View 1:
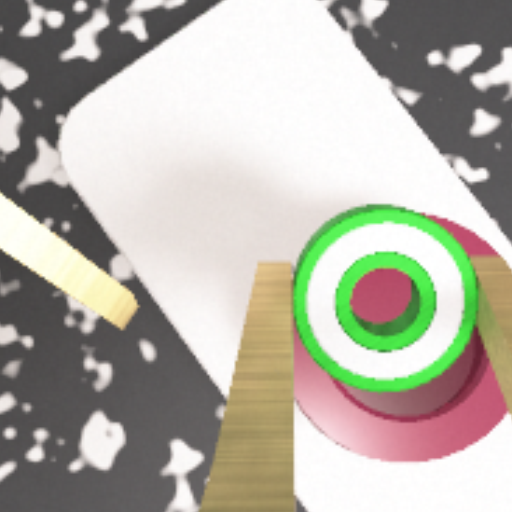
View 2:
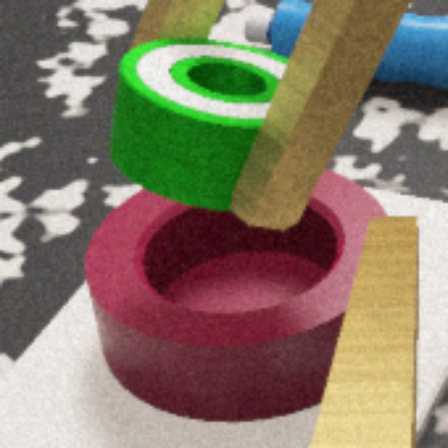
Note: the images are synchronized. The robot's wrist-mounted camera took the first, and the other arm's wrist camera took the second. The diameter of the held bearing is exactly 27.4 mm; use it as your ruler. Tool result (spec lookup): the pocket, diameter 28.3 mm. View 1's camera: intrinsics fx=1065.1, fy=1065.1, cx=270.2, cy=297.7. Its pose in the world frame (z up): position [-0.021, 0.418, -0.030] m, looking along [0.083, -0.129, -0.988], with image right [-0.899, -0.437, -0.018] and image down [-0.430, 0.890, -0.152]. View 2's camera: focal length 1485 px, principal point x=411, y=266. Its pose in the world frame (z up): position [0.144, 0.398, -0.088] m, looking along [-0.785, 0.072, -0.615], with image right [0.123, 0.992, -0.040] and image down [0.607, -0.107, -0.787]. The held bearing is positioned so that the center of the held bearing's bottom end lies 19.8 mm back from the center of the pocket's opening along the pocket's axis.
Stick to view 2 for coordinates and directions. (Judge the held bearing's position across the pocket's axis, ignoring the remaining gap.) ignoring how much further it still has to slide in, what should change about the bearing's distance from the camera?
make it farther
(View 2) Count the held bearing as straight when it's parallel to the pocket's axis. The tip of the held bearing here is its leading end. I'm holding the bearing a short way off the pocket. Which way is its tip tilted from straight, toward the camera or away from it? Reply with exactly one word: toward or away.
toward
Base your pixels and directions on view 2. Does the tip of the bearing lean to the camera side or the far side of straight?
It leans to the camera side, by 7°.
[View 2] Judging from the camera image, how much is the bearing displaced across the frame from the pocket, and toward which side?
2 mm toward the left
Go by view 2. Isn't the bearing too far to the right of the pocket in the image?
No
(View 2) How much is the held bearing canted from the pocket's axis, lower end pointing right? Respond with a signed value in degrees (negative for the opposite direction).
-16
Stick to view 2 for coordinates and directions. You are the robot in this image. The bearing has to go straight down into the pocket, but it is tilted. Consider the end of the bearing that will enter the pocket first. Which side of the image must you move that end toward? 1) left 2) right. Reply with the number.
2
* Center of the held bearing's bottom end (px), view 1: x=378, y=290
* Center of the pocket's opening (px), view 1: x=405, y=334
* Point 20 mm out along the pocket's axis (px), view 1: x=419, y=319
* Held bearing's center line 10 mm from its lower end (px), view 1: x=384, y=300
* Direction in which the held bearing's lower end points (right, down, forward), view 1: [0.02, -0.15, 0.99]
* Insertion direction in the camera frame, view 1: [0.02, 0.15, 0.99]
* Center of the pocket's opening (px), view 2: x=239, y=245
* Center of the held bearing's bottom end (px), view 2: x=213, y=162
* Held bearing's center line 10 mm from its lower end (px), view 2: x=225, y=93
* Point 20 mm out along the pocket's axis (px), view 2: x=223, y=128
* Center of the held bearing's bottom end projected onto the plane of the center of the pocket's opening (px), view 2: x=230, y=278
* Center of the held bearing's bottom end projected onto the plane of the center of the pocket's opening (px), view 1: x=369, y=308
